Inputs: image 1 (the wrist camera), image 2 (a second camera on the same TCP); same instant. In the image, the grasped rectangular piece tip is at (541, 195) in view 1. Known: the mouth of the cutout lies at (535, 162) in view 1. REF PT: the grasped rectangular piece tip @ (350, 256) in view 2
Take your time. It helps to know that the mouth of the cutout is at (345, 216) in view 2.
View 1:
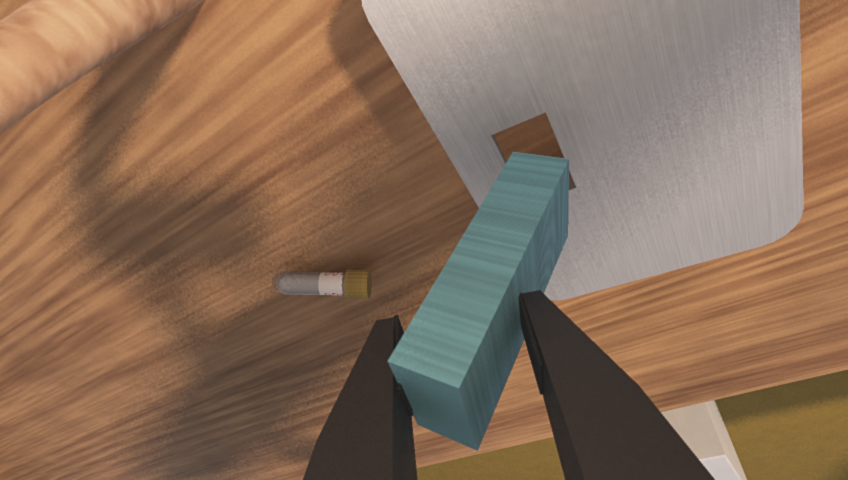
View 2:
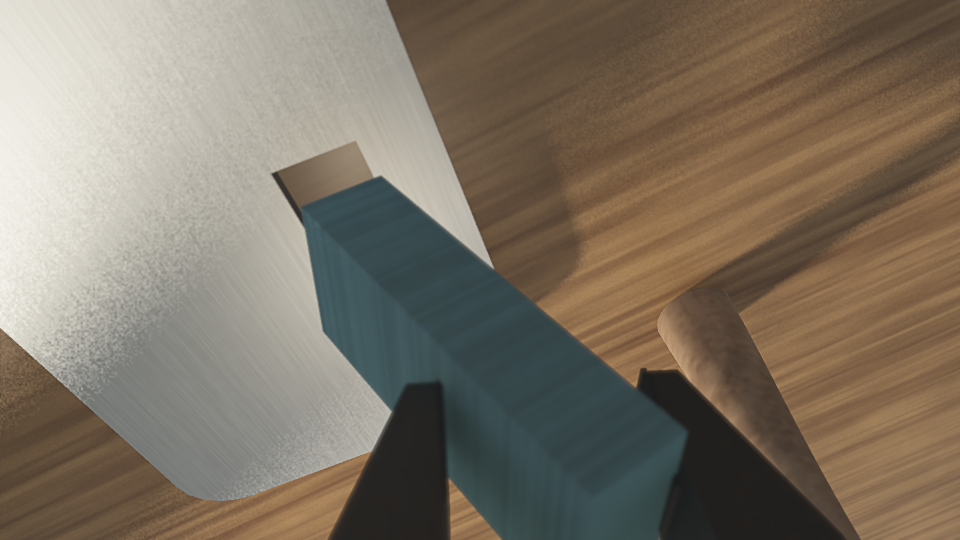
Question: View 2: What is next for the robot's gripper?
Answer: Tilt the grasped rectangular piece's tail end 25° left, pivoting on its leading end. Turn it 18° counterclockwise, as seen from its tail end. Shift the grasped rectangular piece 1.8 mm farther from the camera. Then slide it straight in.
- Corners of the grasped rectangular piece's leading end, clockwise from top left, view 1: (513, 151), (569, 159), (568, 235), (519, 226)
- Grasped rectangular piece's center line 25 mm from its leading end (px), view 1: (513, 252)
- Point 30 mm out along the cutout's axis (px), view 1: (547, 223)
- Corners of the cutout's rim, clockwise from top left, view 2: (270, 173), (355, 140), (412, 254), (337, 282)
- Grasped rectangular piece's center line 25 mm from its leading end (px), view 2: (423, 328)
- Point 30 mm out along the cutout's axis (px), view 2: (360, 315)
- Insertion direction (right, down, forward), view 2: [-0.21, -0.65, 0.73]
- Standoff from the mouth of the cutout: 15.3 mm
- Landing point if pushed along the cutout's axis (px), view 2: (344, 209)
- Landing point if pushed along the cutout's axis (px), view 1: (536, 166)
